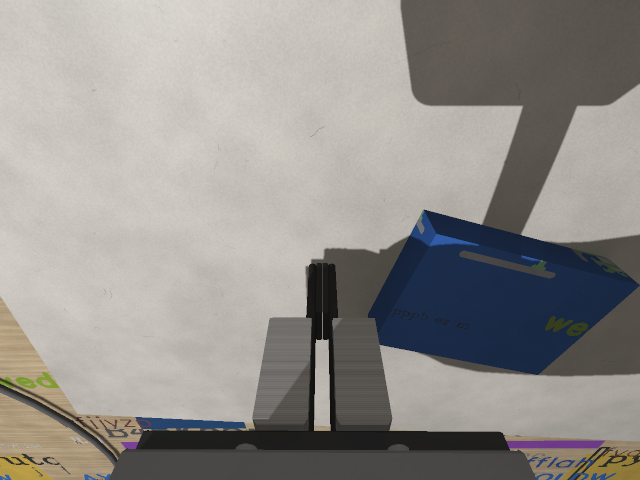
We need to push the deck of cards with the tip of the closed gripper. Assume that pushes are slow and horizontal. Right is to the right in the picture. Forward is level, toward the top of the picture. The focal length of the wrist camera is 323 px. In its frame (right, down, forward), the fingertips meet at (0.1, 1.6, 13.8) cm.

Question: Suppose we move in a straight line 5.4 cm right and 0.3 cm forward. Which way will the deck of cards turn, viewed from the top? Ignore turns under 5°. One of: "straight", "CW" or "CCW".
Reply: CW

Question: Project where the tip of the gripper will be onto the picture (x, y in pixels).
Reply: (449, 270)
